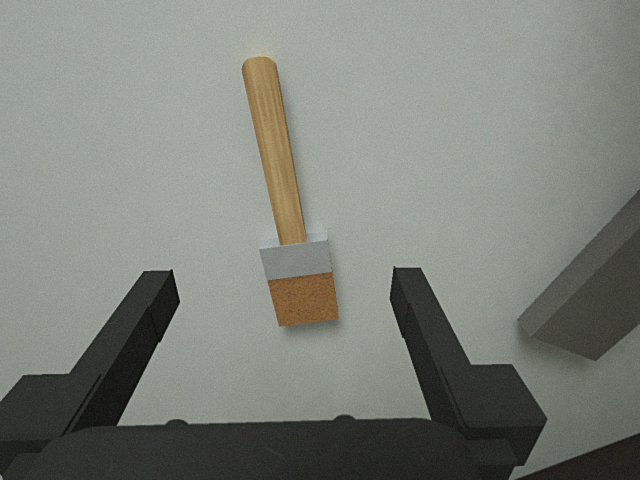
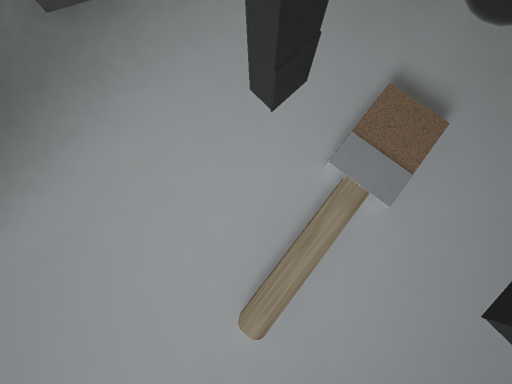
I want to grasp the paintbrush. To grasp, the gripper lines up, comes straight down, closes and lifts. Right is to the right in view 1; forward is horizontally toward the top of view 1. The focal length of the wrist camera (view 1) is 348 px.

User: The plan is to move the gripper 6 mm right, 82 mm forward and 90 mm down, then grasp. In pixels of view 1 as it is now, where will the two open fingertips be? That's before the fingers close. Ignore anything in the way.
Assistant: (213, 58) and (382, 59)

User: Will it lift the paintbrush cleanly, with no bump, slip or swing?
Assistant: Yes

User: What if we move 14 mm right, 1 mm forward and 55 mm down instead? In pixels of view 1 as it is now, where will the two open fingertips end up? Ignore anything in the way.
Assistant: (235, 225) and (396, 224)

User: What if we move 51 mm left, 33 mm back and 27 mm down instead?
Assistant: (108, 308) and (280, 305)

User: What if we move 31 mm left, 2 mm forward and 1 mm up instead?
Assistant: (97, 283) and (317, 280)

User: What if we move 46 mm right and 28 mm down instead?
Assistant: (290, 250) and (471, 248)
